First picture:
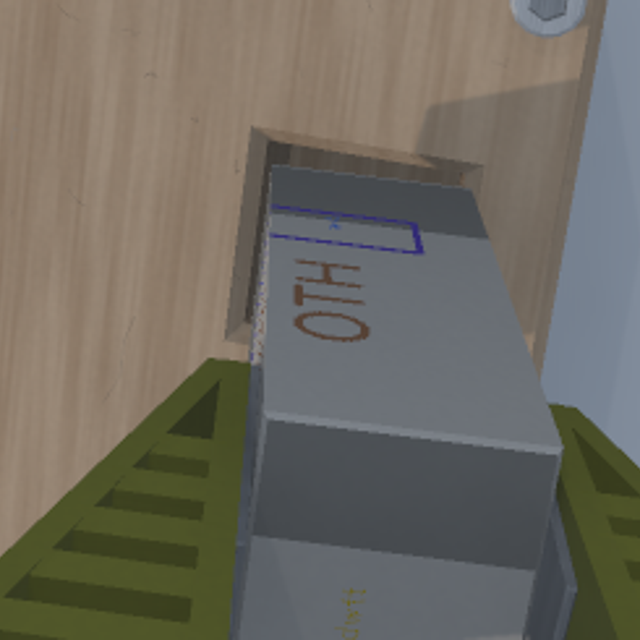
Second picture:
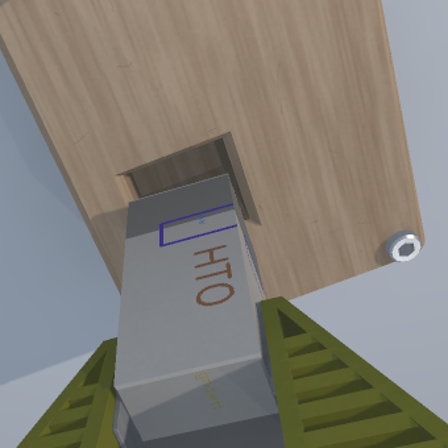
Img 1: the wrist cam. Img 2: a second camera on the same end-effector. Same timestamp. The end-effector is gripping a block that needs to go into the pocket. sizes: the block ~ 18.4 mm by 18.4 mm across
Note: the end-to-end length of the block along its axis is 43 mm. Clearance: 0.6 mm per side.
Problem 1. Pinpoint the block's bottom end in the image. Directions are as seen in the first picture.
x=357, y=266

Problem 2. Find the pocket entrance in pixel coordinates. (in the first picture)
x=350, y=255

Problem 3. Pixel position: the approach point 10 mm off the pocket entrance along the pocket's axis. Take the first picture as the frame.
x=338, y=293

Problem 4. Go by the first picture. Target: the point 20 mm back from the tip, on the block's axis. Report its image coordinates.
x=370, y=375

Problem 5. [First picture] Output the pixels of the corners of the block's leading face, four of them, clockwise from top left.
x=272, y=162, x=470, y=187, x=440, y=365, x=249, y=342

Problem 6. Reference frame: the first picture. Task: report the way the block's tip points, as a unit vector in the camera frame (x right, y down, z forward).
[0.05, -0.25, 0.97]

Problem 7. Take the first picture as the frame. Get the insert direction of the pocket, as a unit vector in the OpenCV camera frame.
[0.19, -0.17, 0.97]

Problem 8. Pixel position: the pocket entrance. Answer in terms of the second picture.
x=190, y=202

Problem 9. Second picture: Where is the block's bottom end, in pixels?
x=193, y=227

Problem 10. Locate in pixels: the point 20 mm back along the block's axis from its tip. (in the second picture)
x=198, y=301

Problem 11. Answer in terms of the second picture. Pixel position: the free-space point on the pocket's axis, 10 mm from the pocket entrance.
x=201, y=232

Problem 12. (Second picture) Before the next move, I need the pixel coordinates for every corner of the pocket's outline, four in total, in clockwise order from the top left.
x=124, y=179, x=224, y=141, x=252, y=223, x=158, y=258

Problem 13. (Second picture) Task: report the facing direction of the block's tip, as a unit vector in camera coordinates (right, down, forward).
[0.05, -0.44, 0.90]

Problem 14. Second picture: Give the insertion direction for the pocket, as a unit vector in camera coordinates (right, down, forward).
[-0.12, -0.44, 0.89]

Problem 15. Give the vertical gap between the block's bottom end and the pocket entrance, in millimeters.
6.0

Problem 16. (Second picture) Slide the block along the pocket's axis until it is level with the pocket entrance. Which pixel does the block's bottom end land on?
x=186, y=209

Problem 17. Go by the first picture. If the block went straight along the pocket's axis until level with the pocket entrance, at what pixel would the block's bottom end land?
x=363, y=244

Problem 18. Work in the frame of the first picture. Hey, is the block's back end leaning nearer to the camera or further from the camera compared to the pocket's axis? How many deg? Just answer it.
2.3 degrees further

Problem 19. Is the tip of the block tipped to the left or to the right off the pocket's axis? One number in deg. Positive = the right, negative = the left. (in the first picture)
-9.3

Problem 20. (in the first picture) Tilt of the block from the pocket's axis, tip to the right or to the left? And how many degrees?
9.3 degrees left

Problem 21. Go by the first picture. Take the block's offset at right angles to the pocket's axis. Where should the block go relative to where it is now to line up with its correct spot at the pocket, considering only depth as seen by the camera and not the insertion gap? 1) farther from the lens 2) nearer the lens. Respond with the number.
1

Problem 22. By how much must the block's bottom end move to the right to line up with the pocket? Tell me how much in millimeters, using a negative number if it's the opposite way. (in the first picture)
-1.0

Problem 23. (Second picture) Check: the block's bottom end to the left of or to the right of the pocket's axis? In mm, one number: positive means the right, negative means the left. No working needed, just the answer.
-1.2

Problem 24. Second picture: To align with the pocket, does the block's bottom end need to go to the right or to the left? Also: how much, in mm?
1.2 mm right
